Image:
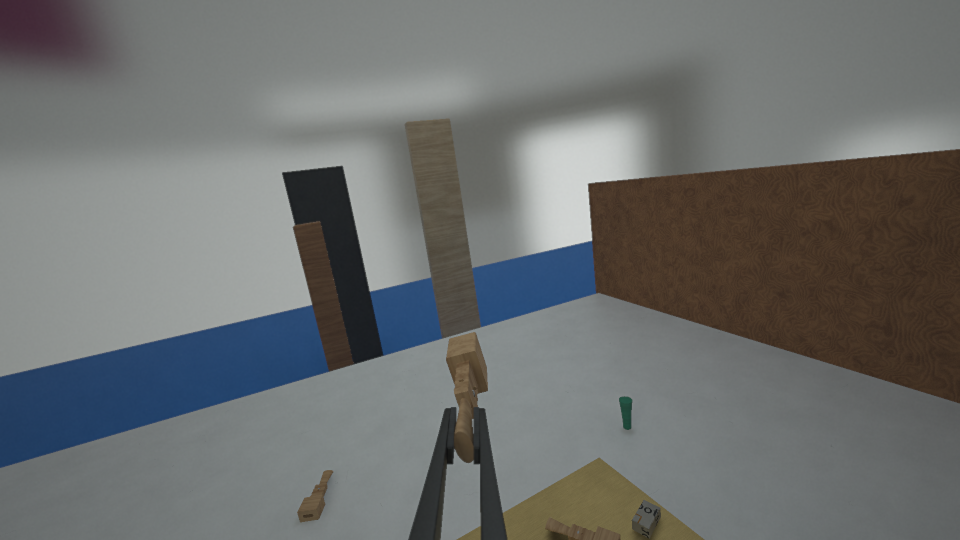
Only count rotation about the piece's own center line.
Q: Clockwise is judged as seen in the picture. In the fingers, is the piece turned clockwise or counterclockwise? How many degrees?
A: 16° counterclockwise
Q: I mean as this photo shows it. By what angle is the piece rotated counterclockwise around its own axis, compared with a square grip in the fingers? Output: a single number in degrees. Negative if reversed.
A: 16
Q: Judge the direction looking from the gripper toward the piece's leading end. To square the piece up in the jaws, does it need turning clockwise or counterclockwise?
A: Clockwise
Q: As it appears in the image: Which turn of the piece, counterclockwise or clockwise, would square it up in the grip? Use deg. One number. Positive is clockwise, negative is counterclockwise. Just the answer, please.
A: 16
